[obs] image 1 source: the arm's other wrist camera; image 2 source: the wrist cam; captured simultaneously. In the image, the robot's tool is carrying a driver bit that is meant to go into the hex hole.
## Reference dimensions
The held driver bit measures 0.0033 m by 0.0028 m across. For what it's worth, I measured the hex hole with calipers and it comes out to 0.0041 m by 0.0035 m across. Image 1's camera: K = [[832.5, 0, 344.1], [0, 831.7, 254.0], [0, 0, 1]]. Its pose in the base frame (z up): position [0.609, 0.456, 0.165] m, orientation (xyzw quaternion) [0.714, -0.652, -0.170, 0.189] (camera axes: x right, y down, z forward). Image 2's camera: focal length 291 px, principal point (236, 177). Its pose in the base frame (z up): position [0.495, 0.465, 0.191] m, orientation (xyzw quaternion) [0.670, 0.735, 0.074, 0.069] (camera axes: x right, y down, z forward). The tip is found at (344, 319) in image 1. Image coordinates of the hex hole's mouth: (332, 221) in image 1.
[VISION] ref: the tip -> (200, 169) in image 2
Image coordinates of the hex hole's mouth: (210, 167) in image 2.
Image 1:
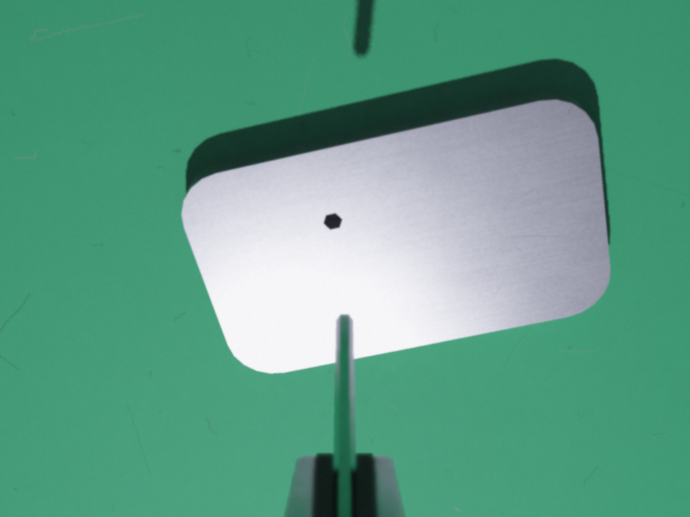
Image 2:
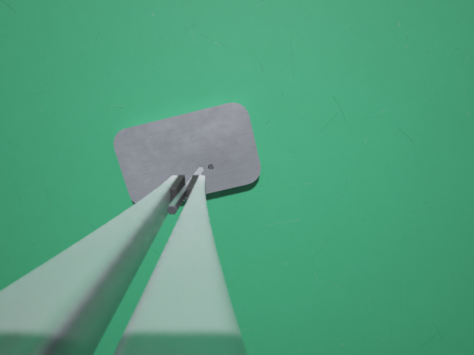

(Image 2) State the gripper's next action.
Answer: Roll the driver bit 13° counterclockwise, as seen from its tail end. Move the driver bit 2.4 mm right and 4.0 mm down in the image. Then guide it straight in.

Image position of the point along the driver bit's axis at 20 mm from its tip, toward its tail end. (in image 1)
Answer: (344, 389)

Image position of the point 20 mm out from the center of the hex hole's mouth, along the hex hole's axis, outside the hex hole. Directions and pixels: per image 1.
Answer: (331, 268)

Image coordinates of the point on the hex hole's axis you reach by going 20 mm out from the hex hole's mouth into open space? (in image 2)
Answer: (207, 173)

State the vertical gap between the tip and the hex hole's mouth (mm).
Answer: 31.7

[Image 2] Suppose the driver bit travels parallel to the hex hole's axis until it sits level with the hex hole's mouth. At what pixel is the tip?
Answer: (207, 161)

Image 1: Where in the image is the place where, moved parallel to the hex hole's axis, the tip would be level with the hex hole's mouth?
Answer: (344, 237)

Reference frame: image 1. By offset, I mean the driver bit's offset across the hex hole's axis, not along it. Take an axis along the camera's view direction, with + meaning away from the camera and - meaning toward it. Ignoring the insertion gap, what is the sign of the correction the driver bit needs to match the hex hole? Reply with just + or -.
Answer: -
